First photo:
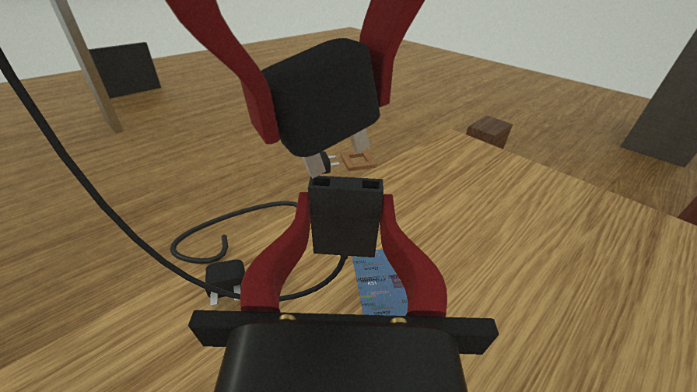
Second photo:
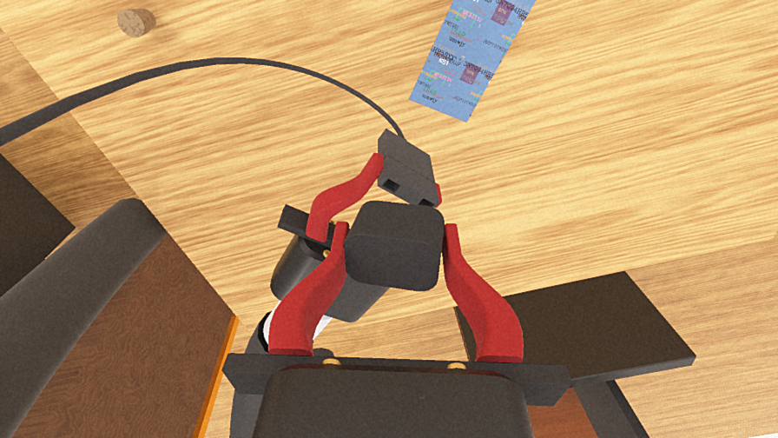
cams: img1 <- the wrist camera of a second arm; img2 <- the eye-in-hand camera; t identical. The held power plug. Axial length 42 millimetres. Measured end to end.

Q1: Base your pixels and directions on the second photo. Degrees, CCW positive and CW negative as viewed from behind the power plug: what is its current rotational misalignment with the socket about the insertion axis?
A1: 34.3°

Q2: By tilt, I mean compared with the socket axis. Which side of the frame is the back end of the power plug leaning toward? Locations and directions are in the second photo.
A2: Left

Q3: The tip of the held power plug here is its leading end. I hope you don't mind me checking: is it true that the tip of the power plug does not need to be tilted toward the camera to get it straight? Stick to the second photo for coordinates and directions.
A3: No

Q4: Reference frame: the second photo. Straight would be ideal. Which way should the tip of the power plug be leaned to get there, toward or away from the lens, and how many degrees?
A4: Toward the lens, 9.0°

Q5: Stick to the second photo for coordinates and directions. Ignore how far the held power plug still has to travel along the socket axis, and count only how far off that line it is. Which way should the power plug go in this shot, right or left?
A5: It should go right.

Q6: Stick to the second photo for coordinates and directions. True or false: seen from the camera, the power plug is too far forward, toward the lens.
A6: True

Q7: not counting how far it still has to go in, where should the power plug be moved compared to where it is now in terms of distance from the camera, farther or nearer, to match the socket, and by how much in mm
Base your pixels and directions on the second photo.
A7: farther, 2.0 mm
